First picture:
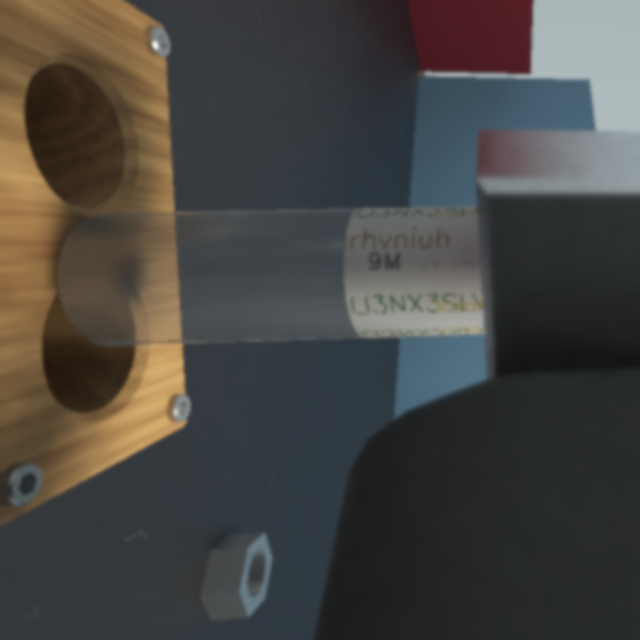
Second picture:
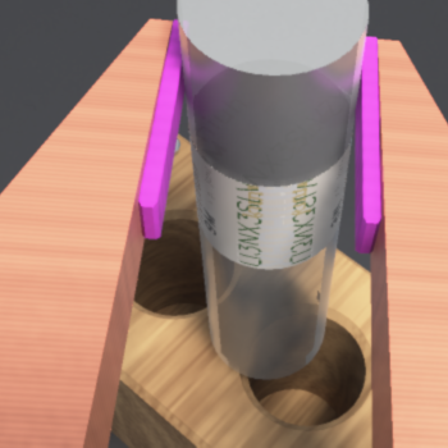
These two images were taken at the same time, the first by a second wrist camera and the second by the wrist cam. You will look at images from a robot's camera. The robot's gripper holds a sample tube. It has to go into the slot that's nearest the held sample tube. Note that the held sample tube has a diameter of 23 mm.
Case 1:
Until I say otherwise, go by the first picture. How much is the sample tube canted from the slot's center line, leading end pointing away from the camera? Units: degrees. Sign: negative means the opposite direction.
3
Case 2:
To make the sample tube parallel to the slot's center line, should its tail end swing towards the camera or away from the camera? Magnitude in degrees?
Away, 3°
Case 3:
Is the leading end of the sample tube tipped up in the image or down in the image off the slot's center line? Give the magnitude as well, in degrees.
0°
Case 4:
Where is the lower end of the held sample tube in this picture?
x=105, y=279
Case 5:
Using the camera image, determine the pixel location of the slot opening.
x=102, y=343
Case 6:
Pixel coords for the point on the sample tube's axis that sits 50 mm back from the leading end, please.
x=397, y=272
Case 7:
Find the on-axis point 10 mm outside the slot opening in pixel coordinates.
x=164, y=341
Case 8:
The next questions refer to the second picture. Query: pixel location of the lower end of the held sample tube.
x=267, y=326
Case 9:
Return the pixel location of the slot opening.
x=307, y=364
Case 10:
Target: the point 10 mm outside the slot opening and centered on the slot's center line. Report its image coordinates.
x=311, y=341
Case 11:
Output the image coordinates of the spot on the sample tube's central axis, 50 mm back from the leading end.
x=270, y=185
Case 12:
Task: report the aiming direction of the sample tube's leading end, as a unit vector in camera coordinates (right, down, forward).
[-0.07, 0.61, 0.79]
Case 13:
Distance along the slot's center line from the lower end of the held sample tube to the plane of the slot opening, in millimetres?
1 mm
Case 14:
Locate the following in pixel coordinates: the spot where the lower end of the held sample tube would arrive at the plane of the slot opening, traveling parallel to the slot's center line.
x=267, y=328
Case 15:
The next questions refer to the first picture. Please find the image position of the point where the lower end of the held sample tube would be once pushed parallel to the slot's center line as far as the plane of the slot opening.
x=101, y=279
